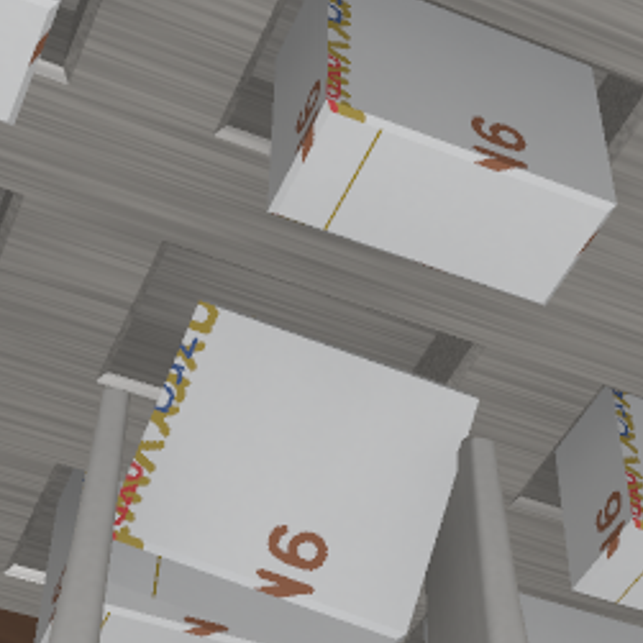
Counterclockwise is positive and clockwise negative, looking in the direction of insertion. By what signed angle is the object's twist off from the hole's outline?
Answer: +12°
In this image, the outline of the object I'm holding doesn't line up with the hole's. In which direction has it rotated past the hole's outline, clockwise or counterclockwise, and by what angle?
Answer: Counterclockwise, 12°.
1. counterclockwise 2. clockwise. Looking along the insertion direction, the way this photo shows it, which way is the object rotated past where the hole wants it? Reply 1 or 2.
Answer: 1
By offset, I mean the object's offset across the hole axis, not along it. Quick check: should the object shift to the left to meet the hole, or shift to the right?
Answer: It should shift to the left.
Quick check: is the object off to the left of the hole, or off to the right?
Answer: It's off to the right.
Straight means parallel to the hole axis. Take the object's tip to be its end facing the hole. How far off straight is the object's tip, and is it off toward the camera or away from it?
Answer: 18°, toward the camera
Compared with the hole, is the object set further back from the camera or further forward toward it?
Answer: Further forward
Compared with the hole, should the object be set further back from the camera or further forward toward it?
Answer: Further back
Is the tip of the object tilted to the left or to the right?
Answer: The tip is tilted to the right.
